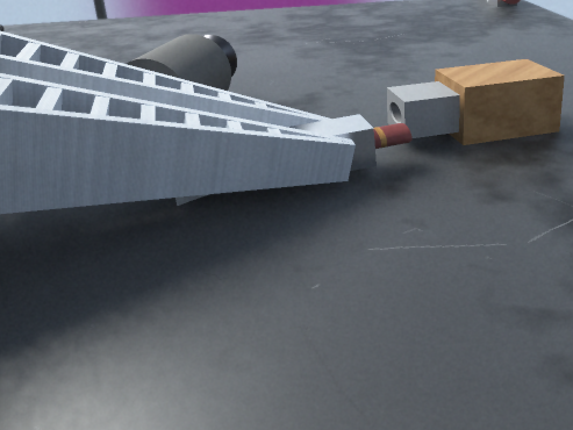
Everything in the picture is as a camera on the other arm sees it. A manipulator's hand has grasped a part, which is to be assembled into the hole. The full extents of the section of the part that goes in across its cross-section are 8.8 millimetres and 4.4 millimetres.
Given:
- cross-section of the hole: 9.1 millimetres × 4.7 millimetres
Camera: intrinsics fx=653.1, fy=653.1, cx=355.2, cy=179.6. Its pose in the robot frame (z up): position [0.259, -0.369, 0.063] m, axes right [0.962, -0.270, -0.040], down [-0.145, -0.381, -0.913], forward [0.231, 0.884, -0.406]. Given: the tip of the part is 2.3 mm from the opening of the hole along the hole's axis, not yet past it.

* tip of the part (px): (406, 132)
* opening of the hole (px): (395, 112)
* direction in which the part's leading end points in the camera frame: [0.96, -0.19, 0.22]
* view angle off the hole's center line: 72°
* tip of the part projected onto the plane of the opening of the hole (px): (414, 131)
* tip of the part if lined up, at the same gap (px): (387, 113)
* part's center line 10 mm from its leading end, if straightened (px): (367, 137)

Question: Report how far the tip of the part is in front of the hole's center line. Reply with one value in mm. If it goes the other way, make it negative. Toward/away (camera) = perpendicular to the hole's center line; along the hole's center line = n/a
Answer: 13.8

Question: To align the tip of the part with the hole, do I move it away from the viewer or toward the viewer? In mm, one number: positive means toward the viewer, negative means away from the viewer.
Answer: -13.8

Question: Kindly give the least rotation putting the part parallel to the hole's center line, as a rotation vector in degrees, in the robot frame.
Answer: [0, 3, -1]

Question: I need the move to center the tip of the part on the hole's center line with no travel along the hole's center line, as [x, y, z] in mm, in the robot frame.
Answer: [0.0, 14.8, 0.3]

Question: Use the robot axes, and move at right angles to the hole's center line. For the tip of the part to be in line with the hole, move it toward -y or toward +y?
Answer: +y

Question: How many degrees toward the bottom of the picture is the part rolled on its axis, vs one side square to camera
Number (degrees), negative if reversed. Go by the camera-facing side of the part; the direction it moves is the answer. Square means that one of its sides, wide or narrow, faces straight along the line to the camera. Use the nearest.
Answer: 22

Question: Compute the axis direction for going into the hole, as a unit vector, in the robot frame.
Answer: [1.00, 0.00, 0.00]
